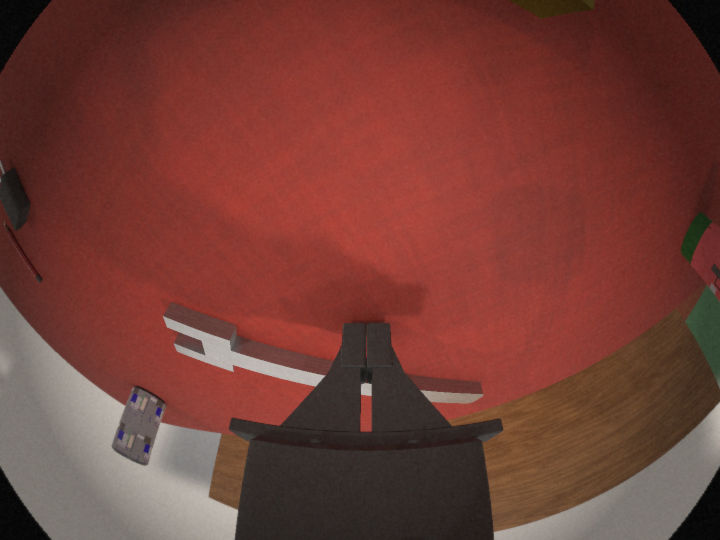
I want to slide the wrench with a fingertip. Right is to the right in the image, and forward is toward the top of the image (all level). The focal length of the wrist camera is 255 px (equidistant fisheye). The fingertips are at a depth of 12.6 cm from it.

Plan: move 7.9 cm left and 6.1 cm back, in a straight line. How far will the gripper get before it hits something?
About 3.6 cm

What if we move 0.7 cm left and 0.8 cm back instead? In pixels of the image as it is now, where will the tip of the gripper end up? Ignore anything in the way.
(353, 341)

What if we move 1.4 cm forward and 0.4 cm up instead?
(367, 323)
